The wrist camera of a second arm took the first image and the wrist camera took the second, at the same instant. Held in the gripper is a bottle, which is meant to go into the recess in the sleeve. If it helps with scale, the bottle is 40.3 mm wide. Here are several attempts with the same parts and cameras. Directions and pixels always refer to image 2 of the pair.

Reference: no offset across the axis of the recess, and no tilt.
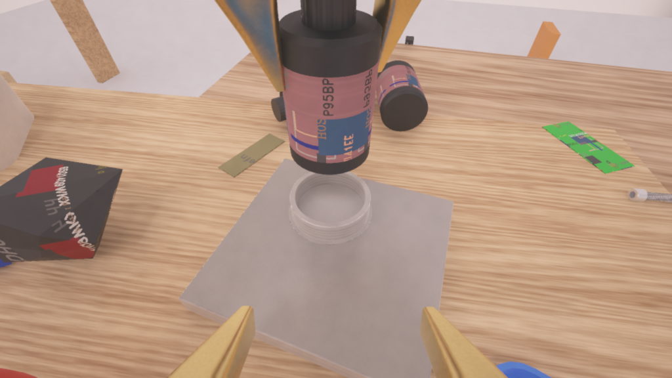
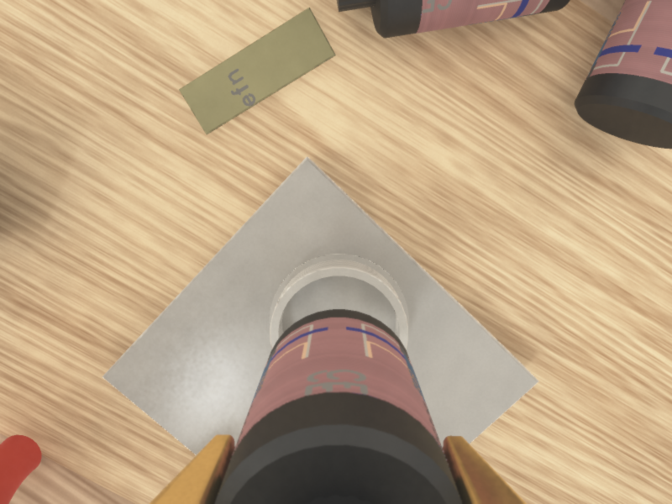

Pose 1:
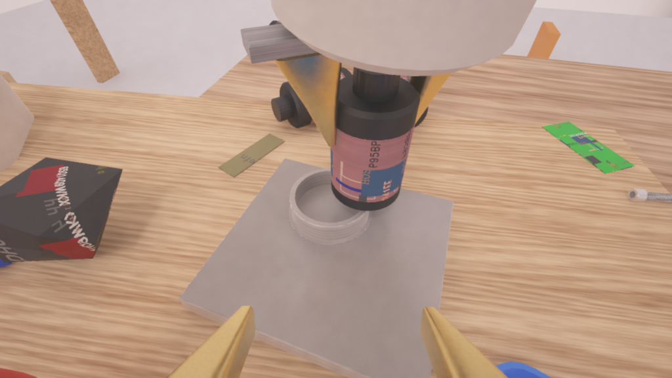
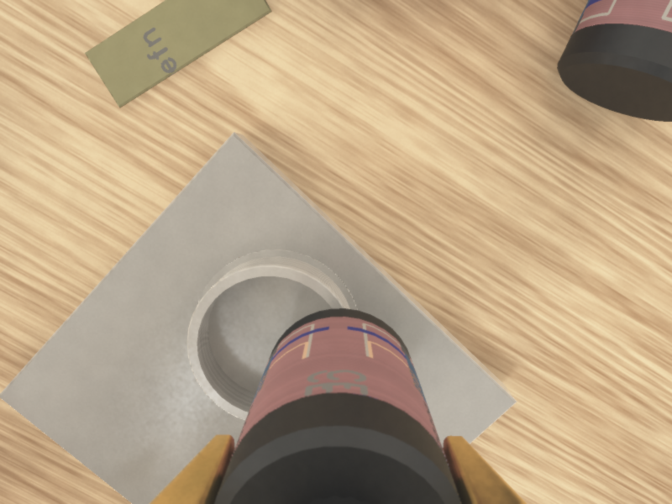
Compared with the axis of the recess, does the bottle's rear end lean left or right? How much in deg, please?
0 degrees
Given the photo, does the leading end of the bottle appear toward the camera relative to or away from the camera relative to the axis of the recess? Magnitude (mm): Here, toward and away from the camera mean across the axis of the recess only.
away, 2.7 mm
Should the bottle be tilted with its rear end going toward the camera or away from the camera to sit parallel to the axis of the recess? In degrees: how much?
0 degrees
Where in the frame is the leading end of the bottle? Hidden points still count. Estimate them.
(340, 375)
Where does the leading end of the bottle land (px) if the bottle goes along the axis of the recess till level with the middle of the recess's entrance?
(340, 369)

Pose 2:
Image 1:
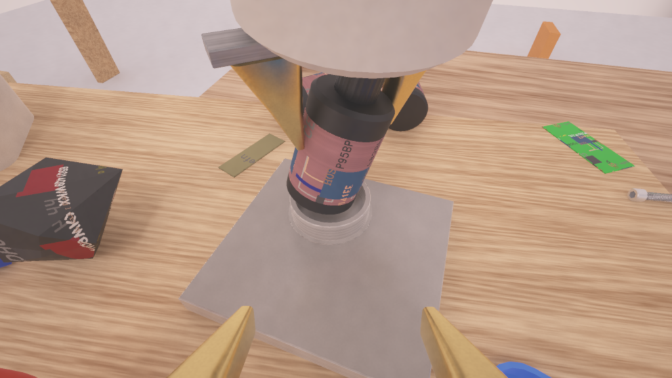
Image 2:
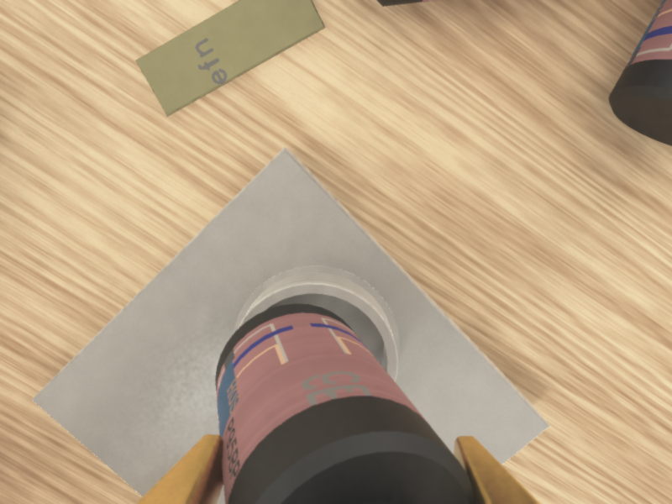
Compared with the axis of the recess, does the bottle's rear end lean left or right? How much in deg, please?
right, 17 degrees
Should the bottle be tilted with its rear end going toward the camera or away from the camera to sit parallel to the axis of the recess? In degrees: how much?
0 degrees
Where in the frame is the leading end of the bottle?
(290, 370)
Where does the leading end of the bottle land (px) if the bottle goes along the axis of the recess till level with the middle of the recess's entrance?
(292, 362)

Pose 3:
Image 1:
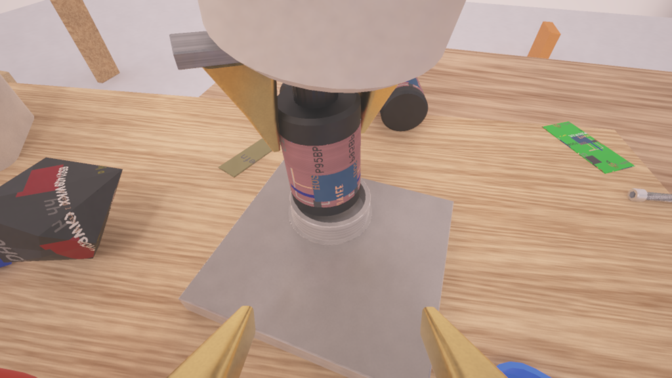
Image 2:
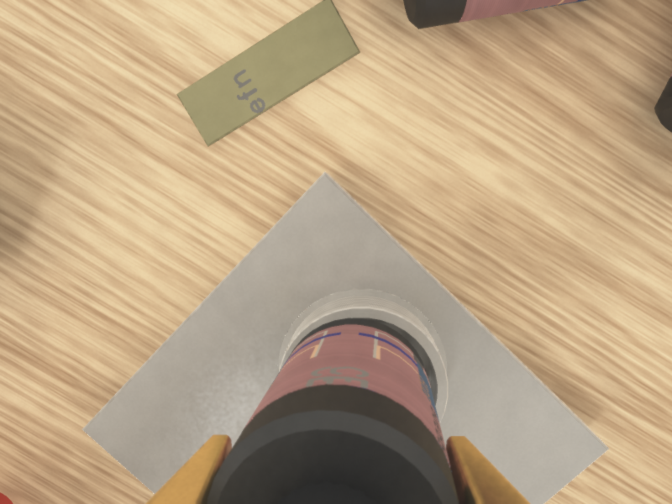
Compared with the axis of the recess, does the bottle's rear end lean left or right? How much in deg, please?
left, 3 degrees
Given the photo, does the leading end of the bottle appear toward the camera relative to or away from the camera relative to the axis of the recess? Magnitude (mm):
toward, 1.4 mm
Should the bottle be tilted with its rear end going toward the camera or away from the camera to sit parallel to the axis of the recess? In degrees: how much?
away, 2 degrees
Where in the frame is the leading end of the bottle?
(355, 387)
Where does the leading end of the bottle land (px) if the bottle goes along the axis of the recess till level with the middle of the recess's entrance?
(355, 385)
